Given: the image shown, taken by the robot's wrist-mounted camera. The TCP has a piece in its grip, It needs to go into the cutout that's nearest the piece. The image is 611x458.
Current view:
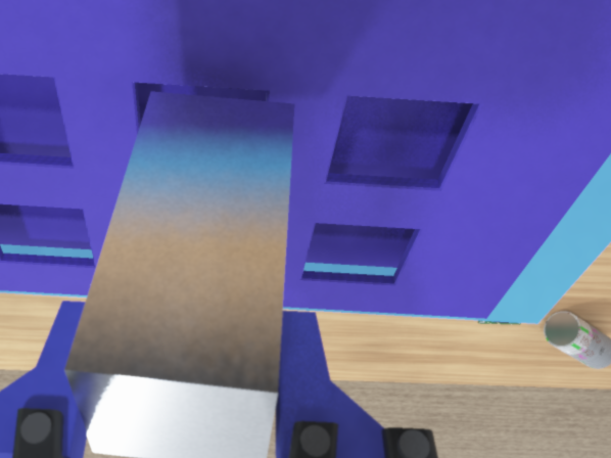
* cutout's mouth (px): (200, 134)
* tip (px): (221, 150)
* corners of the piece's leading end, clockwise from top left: (150, 91), (294, 103), (282, 201), (159, 190)
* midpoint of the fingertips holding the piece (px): (189, 320)
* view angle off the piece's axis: 43°
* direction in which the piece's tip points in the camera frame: [0.10, -0.72, 0.68]
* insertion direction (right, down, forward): [0.04, -0.77, 0.63]
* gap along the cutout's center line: 13 mm
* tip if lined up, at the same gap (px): (196, 173)
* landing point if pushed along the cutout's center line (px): (224, 111)
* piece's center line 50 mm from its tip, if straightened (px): (208, 349)
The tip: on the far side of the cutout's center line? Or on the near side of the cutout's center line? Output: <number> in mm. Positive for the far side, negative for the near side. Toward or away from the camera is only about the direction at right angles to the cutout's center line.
-9
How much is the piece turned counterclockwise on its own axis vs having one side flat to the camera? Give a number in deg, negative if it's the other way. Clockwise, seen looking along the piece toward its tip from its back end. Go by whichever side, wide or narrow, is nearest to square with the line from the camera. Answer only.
6
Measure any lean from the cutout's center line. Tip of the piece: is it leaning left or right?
Right.
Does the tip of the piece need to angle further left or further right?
Further left
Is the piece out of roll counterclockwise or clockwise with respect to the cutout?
counterclockwise
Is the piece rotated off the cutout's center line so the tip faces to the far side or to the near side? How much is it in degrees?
far side, 4°
